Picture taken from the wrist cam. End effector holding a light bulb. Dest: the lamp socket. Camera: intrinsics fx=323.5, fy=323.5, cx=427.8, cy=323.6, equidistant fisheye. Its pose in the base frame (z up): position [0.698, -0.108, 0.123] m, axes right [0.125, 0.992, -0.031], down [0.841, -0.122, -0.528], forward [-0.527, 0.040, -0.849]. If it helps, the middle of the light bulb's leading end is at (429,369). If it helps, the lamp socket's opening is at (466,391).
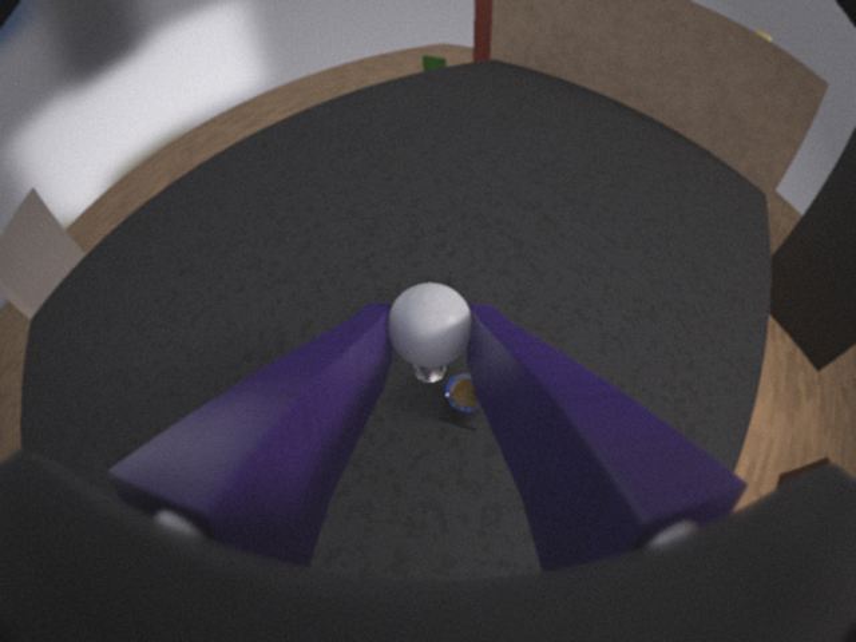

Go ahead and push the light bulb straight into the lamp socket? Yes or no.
No. Move the light bulb 18 mm right. Then slide it straight in.
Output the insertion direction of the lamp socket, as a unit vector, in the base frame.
[0.10, -0.05, -0.99]
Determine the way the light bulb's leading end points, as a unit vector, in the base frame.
[0.10, -0.04, -0.99]
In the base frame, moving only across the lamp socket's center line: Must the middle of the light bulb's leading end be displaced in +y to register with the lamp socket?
Yes
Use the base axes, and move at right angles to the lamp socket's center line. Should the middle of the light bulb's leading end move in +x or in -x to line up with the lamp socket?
+x
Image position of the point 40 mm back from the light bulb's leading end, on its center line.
(430,310)
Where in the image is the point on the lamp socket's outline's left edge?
(450,390)
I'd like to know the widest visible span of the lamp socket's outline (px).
31 px
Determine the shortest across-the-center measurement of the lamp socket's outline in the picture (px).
28 px
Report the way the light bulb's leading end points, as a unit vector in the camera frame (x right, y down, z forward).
[0.00, 0.61, 0.79]
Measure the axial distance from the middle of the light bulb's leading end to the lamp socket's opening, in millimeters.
18 mm
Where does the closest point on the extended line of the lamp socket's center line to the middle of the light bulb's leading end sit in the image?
(470,373)
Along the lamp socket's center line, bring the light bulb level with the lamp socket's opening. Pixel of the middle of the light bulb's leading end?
(429,387)
